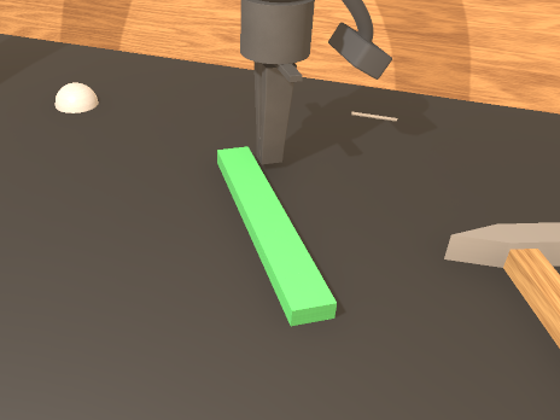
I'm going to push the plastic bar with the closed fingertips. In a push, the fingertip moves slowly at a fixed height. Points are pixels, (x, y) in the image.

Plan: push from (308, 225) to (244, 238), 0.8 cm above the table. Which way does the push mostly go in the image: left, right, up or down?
left

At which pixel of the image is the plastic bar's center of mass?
(265, 218)

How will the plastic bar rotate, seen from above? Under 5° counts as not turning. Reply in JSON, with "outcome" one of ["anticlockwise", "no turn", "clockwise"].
{"outcome": "clockwise"}
